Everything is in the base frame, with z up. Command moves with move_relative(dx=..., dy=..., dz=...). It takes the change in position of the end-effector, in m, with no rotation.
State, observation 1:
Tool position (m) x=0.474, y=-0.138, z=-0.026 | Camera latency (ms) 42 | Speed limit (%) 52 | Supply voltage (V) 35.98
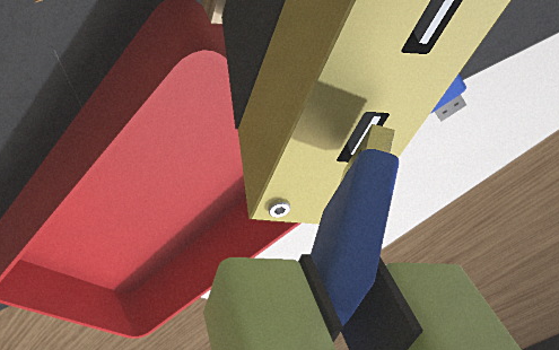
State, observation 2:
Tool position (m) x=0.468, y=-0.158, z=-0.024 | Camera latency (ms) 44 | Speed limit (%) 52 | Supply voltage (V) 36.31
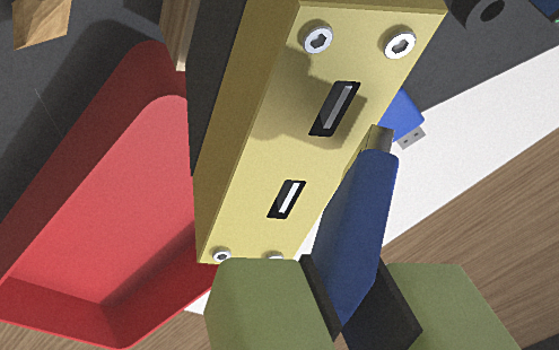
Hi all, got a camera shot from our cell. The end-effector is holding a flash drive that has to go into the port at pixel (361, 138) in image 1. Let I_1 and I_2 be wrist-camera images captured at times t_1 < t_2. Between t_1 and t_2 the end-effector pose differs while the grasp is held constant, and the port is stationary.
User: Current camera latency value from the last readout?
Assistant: 44 ms
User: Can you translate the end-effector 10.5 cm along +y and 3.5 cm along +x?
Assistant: move_relative(dx=0.035, dy=0.105, dz=0.000)
